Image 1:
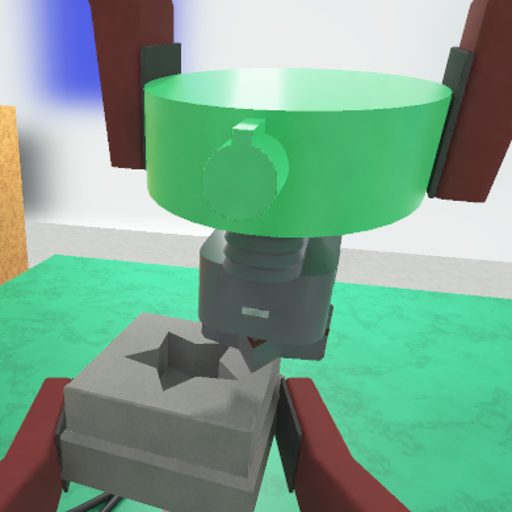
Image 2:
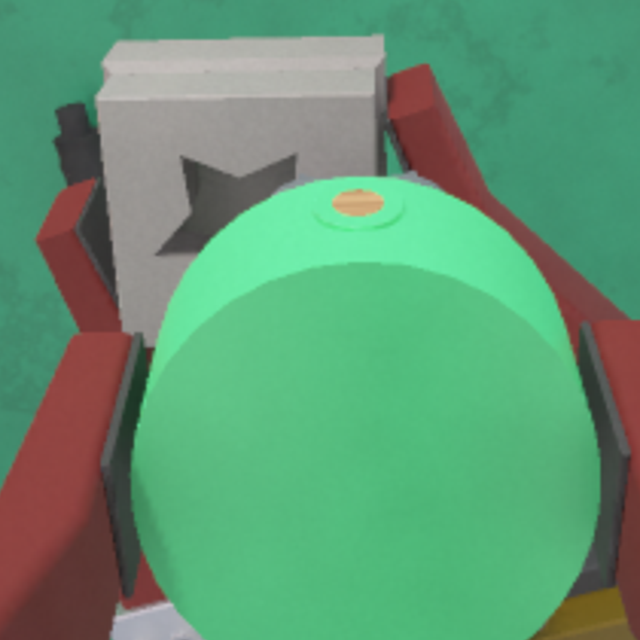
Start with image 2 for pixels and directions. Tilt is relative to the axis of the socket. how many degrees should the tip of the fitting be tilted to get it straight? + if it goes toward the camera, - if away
-6°
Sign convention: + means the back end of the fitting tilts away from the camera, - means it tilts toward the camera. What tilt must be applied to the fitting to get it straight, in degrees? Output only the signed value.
-6
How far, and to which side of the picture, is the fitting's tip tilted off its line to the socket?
2° to the left
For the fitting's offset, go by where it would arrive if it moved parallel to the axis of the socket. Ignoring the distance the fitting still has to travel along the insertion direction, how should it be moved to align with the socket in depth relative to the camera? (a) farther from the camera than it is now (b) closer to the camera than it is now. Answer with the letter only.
a
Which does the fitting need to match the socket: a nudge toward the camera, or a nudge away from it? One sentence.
It needs a nudge away from the camera.
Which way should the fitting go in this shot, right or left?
It should go left.
